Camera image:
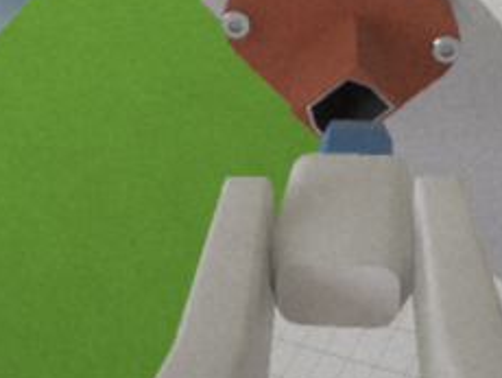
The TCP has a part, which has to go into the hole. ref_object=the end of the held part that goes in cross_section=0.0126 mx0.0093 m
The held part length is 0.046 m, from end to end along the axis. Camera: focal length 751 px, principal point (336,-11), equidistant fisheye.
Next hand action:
Swing the part's tail end 3.8 degrees to the right and 11.0 degrees away from the viewer, pivoting on its tip. Roll it 40.7 degrees anticlockwise, as seen from its tail end. Shift the part 1.9 mm to the left and 2.4 mm toward the viewer. Then guide it straight in.
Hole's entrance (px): (346,110)
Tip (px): (357,144)
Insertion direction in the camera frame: [0.00, -0.39, 0.92]
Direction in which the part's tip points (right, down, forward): [0.08, -0.21, 0.97]
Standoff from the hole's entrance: 7.4 mm
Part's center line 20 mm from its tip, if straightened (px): (359,217)
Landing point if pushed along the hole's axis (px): (356,121)
